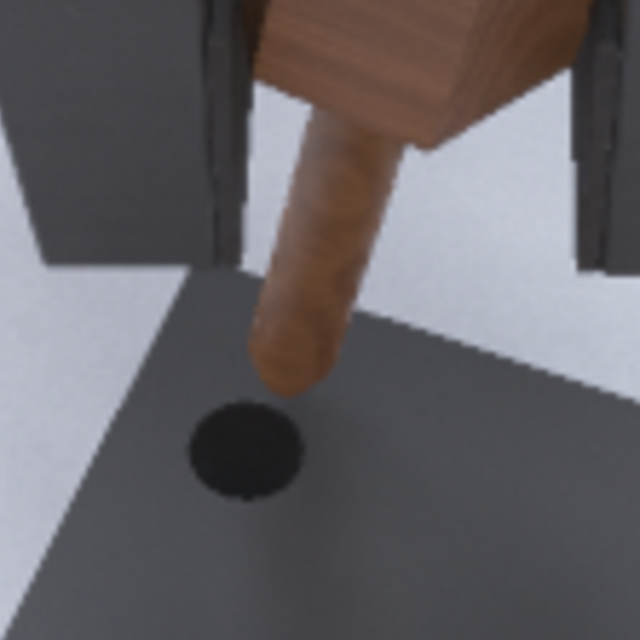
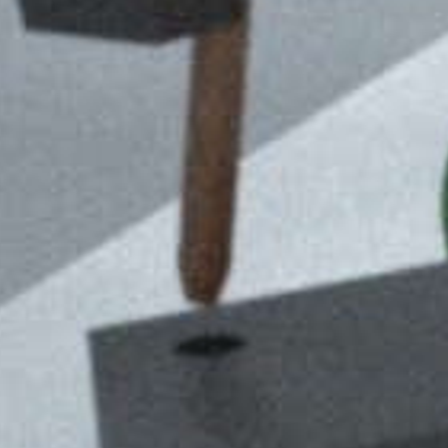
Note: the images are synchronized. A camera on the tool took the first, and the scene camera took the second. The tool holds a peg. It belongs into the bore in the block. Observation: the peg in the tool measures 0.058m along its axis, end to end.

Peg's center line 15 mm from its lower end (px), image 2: (211, 159)
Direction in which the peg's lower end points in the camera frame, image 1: [-0.17, 0.42, 0.89]
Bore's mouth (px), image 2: (210, 345)
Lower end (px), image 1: (286, 372)
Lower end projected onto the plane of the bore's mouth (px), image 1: (285, 400)
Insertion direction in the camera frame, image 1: [-0.05, 0.52, 0.85]
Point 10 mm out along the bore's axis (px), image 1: (246, 365)
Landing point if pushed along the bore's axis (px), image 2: (204, 332)
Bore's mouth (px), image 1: (246, 450)
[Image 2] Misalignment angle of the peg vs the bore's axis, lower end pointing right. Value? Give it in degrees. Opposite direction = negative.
-9
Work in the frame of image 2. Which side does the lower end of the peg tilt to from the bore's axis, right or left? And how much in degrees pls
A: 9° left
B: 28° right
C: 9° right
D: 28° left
A
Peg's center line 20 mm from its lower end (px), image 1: (332, 216)
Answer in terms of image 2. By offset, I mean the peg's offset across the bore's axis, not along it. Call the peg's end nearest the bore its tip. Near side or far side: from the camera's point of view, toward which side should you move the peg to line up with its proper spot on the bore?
Near side
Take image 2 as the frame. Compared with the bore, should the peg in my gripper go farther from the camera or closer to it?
It should go closer to the camera.
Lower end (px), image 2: (201, 301)
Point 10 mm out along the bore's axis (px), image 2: (201, 250)
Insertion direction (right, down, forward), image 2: [0.08, 0.97, 0.21]
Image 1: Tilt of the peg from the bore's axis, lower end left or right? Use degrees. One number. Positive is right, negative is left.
-7
